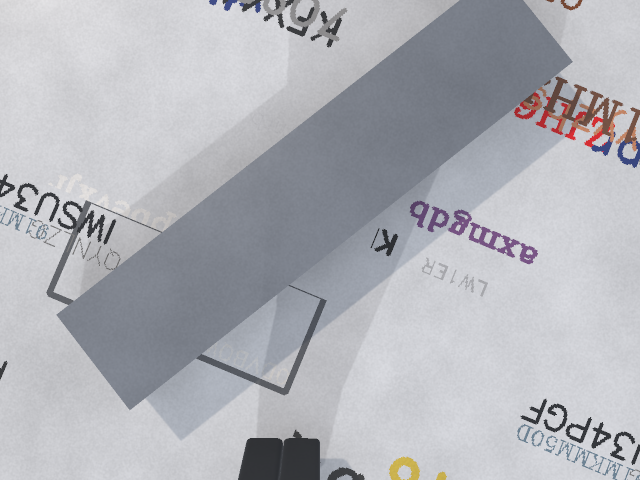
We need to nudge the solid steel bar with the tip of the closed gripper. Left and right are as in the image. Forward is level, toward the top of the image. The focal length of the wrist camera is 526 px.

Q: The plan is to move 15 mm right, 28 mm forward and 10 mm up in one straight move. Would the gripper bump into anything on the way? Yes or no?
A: No

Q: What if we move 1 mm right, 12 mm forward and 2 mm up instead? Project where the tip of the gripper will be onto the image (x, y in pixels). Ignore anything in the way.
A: (286, 426)

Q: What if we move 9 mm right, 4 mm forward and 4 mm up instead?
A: (313, 459)
